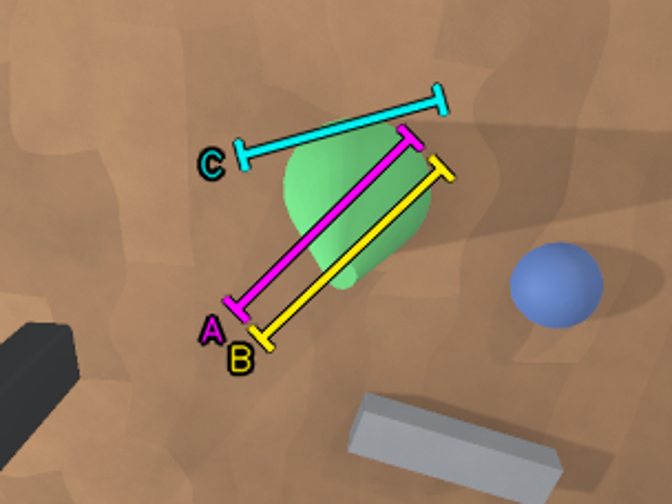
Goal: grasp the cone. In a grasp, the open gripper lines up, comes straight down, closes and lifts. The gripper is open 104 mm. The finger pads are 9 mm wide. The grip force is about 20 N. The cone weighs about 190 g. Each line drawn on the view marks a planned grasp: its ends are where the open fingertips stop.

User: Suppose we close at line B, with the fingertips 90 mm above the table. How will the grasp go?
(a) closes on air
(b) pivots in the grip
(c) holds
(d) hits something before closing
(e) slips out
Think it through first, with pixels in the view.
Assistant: Open fingertips: (261, 338) and (441, 168)
Way in: clear.
The fingers overlap it by 16 mm from their tips.
Width at the pads: 20 mm
Once gripped, the pads press on it about 20° from head-on.
Weight: about 190 g
Center of mass: (353, 209), 1 mm horizontally from the middle of where it's gripped
The pads can hold that.
Answer: c
